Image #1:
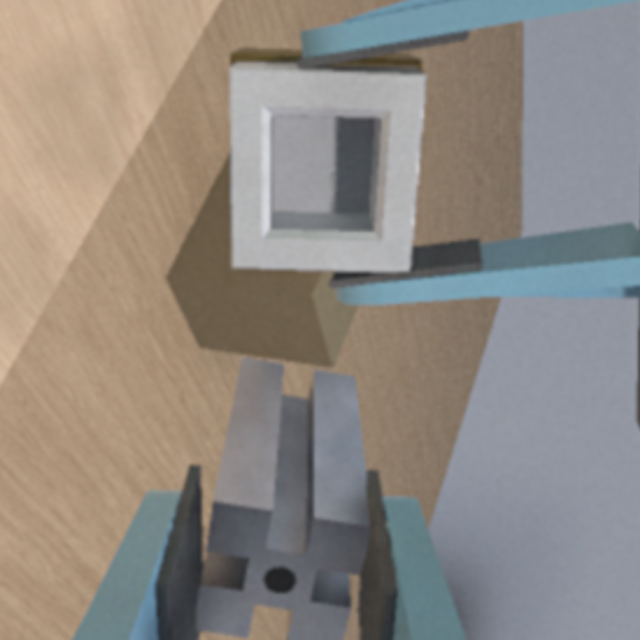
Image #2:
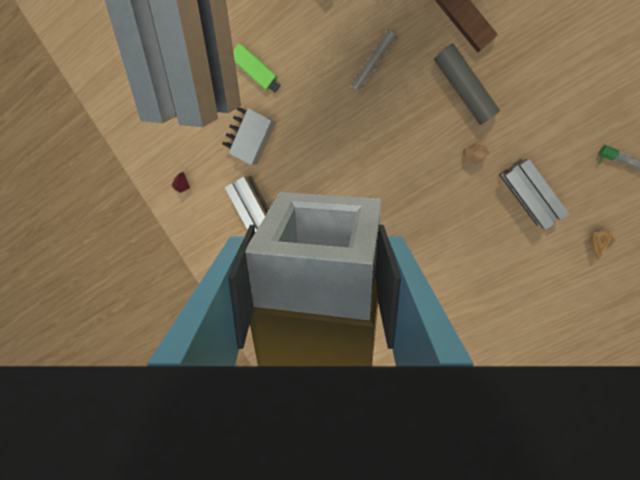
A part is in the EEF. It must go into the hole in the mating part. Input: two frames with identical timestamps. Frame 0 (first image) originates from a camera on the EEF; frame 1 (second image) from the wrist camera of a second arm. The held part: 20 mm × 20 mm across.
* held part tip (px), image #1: [289, 418]
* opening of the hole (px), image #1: [324, 176]
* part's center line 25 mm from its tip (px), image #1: [285, 481]
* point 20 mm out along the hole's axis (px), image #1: [325, 195]
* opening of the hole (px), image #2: [319, 222]
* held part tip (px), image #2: [193, 113]
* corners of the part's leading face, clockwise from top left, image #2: [140, 121], [185, 101], [241, 106], [202, 127]
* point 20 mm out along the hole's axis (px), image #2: [316, 160]
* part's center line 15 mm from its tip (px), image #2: [180, 56]
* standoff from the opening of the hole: 30.2 mm
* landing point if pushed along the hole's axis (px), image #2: [213, 205]
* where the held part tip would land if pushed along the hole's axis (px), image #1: [292, 361]
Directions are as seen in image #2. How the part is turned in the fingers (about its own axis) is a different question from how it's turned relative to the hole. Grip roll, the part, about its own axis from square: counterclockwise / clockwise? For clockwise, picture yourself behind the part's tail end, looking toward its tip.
clockwise
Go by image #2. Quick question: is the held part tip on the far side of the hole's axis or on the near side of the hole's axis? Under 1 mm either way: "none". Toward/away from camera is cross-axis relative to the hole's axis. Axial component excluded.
far side
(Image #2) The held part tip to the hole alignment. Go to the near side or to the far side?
near side
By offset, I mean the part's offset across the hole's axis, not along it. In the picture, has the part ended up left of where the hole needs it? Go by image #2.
Yes
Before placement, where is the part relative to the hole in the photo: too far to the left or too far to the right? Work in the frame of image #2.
It's too far to the left.
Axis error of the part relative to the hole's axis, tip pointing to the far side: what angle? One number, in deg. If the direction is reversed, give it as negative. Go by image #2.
0
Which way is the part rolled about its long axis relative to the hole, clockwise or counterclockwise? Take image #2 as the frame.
clockwise
